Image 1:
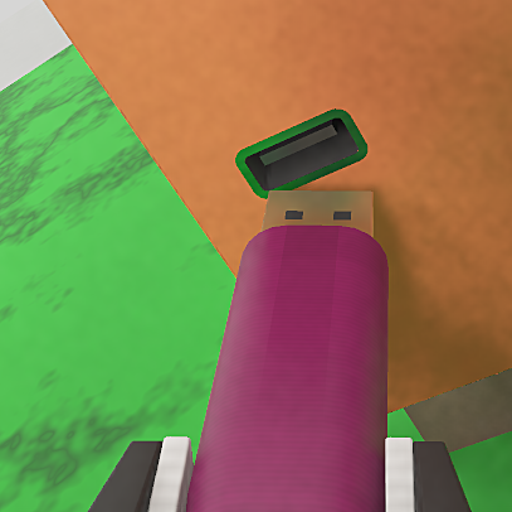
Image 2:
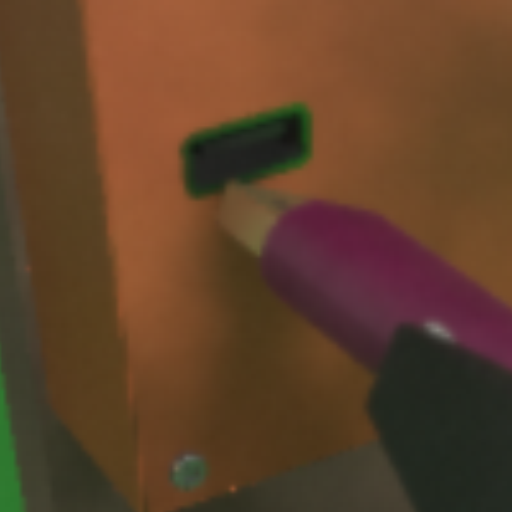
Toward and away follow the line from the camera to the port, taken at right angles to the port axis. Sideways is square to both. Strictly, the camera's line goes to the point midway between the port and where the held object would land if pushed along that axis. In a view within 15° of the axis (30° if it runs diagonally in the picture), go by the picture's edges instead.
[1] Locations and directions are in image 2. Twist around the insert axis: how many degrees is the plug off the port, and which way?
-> 26°, clockwise
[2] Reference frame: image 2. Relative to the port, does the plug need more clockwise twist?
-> No.
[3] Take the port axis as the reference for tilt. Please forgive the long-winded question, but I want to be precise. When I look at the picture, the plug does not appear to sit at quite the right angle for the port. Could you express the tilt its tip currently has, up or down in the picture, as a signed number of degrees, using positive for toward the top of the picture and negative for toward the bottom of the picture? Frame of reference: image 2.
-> -2°
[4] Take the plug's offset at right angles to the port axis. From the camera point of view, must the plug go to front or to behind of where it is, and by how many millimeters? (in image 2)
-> To front, 4.0 mm
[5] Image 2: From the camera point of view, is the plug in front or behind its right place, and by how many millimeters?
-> Behind, 4.0 mm
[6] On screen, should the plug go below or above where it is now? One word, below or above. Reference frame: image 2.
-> above
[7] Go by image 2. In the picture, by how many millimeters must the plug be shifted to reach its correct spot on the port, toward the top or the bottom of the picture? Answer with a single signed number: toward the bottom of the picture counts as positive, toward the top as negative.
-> -3.1 mm
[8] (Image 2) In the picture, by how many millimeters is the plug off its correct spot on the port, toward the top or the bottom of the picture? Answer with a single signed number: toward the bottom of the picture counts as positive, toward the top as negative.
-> +3.1 mm
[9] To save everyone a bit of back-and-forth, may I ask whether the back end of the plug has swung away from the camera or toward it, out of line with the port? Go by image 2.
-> Toward
